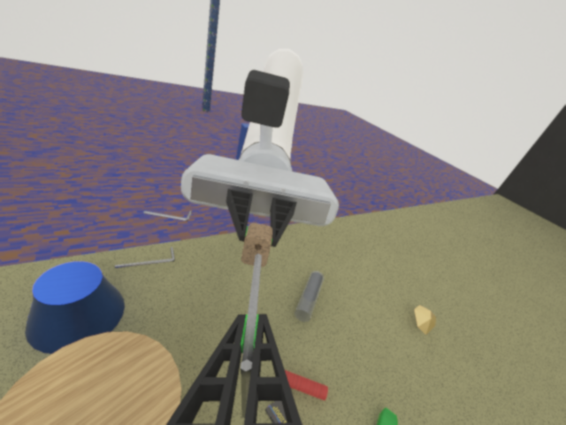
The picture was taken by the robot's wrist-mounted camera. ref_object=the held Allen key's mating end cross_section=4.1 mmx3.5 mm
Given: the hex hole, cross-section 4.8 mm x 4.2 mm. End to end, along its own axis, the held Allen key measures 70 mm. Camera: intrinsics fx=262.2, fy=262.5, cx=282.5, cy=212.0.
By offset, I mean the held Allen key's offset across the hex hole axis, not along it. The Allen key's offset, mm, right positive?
1.2 mm

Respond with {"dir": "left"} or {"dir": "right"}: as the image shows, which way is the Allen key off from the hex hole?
{"dir": "right"}

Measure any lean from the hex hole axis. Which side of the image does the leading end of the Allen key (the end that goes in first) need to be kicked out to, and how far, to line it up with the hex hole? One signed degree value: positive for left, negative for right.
-2°

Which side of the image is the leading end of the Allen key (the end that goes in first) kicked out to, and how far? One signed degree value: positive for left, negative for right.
2°

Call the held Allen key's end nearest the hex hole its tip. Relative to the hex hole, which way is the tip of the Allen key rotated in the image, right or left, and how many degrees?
Left, 2 degrees
